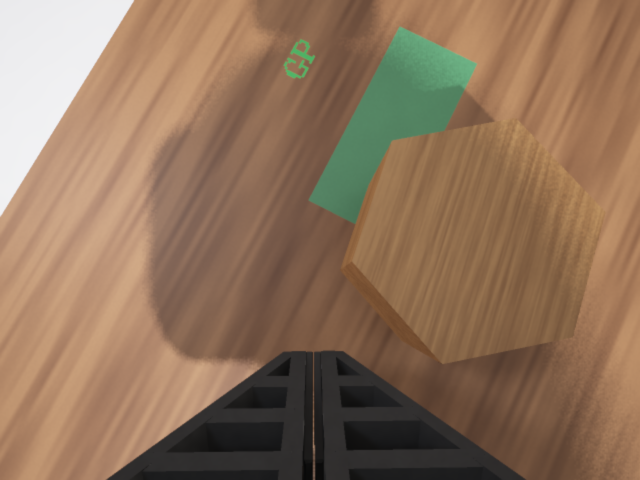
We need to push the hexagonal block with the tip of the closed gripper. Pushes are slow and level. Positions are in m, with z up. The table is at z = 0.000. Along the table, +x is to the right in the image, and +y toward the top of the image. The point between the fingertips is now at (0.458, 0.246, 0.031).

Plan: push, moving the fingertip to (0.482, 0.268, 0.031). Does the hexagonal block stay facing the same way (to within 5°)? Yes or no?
Yes

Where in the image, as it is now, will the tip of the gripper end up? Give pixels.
(417, 275)
